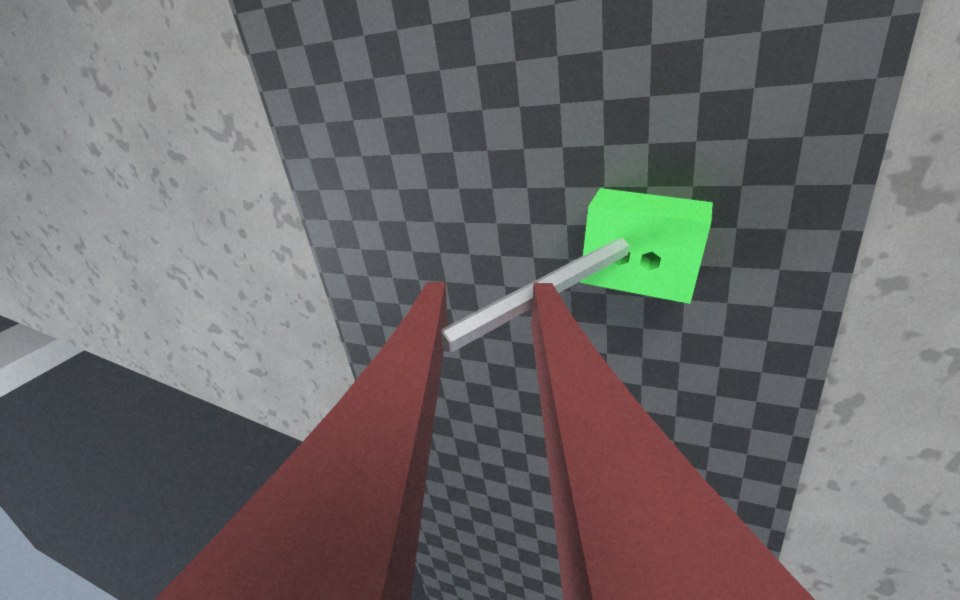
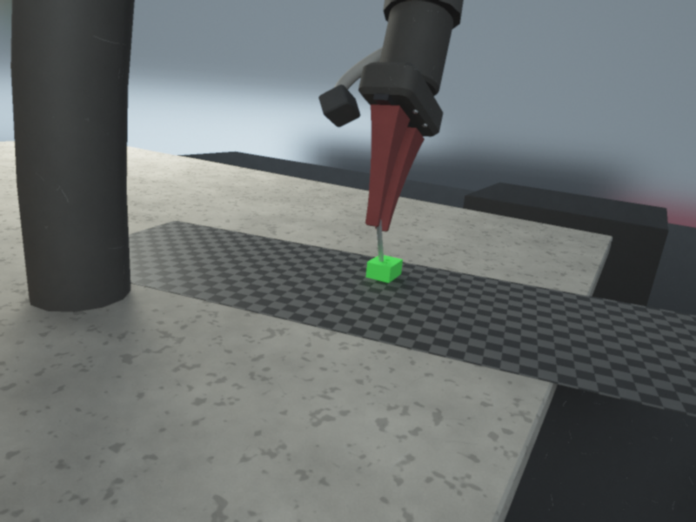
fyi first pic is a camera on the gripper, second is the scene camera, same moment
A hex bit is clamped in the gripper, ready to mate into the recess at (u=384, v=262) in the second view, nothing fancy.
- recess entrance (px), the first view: (620, 256)
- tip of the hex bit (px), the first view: (622, 246)
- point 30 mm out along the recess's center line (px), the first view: (600, 305)
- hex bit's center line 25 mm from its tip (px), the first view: (565, 276)
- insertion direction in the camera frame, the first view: [0.38, -0.50, 0.78]
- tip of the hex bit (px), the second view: (381, 260)
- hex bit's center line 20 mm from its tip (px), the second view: (380, 246)
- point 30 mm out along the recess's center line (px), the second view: (387, 234)
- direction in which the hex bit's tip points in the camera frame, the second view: [0.10, 0.72, 0.69]
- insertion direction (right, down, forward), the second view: [-0.08, 0.95, 0.32]
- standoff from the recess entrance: 1 mm
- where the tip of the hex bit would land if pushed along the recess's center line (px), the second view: (381, 261)
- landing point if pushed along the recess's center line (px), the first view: (622, 244)
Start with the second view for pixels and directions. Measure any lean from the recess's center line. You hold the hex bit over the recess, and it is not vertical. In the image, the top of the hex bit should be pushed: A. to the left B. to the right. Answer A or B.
B
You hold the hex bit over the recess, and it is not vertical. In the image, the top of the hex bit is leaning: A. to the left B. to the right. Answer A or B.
A
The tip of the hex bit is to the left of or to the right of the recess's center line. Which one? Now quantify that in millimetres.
3 mm left
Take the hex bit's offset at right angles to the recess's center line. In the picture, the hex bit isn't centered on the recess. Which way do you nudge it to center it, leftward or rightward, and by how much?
Rightward, 3 mm
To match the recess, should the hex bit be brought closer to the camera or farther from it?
Closer
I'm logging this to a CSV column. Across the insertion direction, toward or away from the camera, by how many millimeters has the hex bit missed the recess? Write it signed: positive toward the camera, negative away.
-2
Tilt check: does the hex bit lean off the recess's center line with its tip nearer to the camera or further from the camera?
further
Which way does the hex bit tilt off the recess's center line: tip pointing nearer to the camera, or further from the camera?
further
